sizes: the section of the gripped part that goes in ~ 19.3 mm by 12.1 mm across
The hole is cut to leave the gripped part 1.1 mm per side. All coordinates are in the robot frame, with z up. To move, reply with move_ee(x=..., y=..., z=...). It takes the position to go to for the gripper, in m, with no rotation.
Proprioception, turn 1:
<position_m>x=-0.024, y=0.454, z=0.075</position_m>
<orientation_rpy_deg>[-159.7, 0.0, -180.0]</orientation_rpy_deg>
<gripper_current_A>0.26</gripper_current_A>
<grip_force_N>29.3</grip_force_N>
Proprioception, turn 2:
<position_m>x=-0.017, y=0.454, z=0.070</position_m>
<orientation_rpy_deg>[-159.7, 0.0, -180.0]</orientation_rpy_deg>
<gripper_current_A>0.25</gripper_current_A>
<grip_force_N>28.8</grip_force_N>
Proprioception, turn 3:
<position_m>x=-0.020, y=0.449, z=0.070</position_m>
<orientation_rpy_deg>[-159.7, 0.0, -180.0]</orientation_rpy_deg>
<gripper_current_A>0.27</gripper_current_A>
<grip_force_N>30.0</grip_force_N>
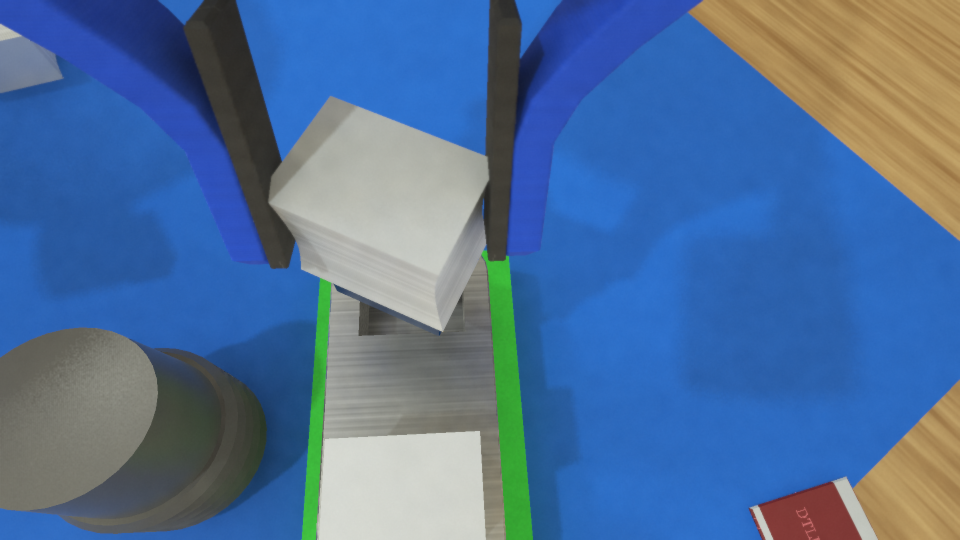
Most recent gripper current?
0.27 A
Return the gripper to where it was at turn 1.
move_ee(x=-0.024, y=0.454, z=0.075)
